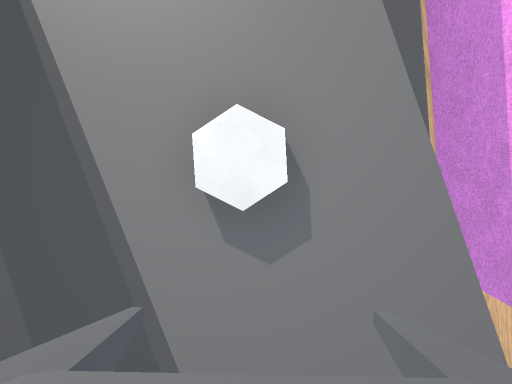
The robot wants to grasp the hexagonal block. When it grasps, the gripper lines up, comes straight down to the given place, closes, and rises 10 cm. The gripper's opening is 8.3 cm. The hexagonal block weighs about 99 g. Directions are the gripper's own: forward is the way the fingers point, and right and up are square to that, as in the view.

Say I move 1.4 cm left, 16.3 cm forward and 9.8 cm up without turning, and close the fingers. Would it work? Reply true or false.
false
